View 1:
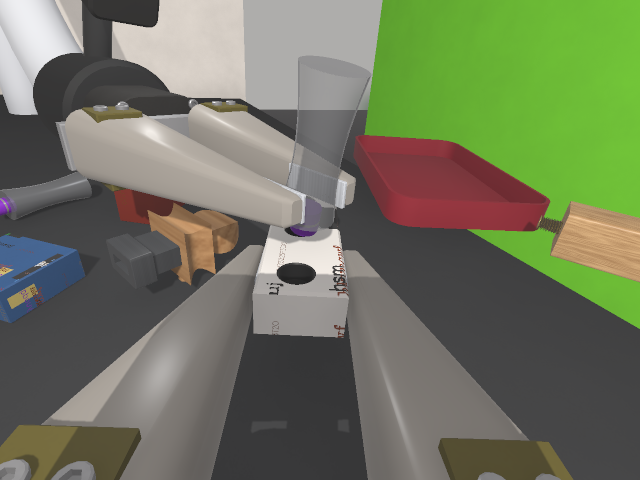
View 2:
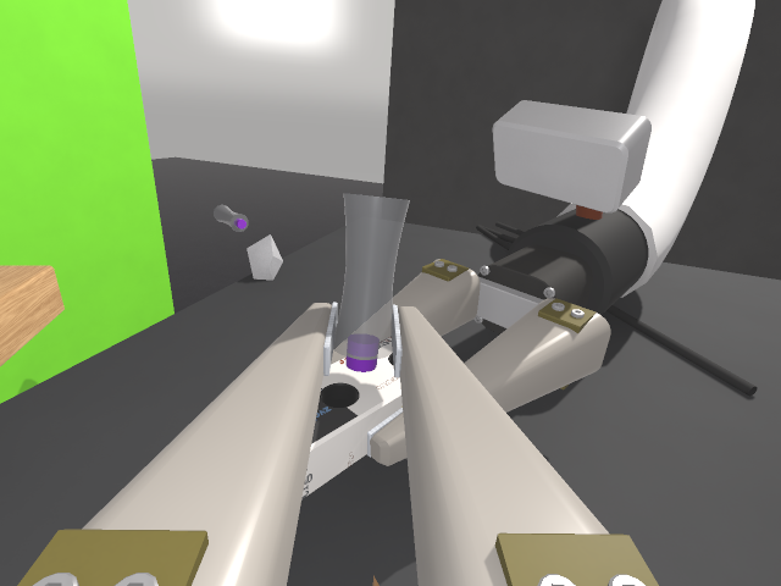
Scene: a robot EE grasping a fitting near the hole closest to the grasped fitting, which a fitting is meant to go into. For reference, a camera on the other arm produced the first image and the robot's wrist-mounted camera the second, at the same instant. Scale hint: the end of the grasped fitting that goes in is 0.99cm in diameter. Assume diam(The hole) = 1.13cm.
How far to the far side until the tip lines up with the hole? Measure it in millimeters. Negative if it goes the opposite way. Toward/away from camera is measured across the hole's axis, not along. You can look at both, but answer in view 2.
-7.5

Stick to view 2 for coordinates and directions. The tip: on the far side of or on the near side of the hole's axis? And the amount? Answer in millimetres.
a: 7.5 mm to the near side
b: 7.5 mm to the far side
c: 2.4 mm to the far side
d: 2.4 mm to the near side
b

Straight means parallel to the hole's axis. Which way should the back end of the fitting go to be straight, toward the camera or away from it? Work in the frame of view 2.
Toward the camera, by 11°.

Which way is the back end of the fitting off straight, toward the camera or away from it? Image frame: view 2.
Away from the camera, by 11°.

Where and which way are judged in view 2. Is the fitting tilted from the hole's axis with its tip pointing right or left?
left

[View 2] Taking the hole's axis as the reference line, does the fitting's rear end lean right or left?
right

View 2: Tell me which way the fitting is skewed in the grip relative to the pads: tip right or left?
left
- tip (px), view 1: (303, 228)
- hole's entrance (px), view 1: (300, 229)
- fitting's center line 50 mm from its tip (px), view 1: (332, 77)
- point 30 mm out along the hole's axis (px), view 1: (304, 151)
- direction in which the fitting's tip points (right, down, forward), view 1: [-0.18, 0.77, 0.61]
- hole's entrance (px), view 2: (339, 394)
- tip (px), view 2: (361, 366)
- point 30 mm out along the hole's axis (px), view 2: (341, 306)
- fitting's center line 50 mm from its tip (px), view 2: (375, 206)
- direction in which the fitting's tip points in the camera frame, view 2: [-0.10, 0.97, 0.22]
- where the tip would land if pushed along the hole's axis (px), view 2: (360, 380)
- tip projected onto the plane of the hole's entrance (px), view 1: (302, 241)

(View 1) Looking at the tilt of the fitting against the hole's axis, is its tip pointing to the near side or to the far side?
far side

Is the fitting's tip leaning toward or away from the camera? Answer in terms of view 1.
It's leaning away from the camera.
